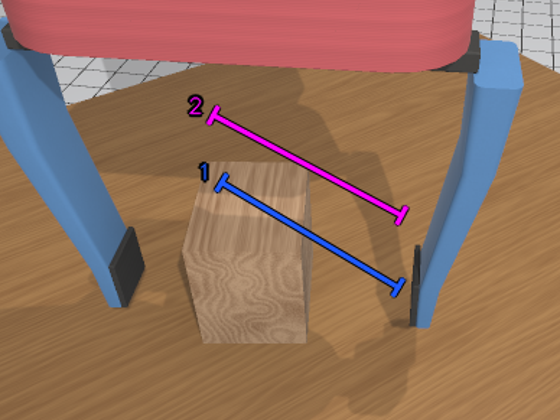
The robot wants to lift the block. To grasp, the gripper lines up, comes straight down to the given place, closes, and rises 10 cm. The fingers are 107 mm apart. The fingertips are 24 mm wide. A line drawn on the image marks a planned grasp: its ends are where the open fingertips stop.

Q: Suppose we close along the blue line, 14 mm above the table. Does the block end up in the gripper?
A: No
